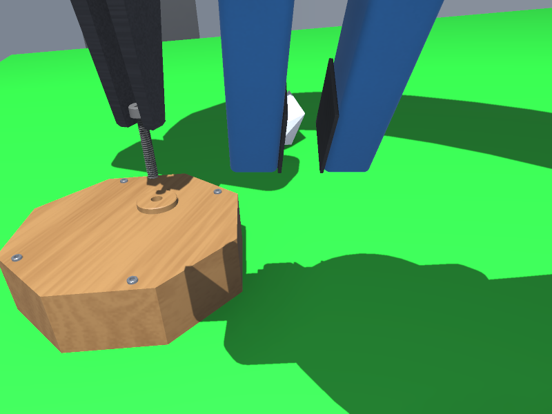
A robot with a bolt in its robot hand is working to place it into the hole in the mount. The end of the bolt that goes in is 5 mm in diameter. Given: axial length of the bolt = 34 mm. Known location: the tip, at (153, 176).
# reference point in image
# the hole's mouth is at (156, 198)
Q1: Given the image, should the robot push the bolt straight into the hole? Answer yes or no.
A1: Yes. It's lined up and straight, so push it straight in.
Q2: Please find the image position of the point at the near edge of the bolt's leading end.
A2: (153, 178)
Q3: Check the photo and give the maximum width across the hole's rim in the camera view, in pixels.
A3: 12 px
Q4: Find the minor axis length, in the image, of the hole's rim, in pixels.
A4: 5 px
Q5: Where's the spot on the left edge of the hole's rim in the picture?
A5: (150, 199)
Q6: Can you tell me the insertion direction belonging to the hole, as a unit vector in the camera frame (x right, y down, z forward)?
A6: [0.05, 0.87, 0.49]
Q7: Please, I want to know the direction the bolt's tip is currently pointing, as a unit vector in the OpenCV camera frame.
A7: [0.05, 0.87, 0.49]
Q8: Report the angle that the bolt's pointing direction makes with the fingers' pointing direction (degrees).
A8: 0°
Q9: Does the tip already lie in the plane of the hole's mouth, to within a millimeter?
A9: No
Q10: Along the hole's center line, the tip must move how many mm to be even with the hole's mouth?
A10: 11.4 mm
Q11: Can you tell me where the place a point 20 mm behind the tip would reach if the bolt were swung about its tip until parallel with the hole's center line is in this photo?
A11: (145, 136)
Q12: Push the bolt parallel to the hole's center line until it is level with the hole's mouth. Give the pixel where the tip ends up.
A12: (157, 198)
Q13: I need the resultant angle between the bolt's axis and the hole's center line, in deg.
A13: 0°
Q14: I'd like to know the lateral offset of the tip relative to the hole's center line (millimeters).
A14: 0.5 mm
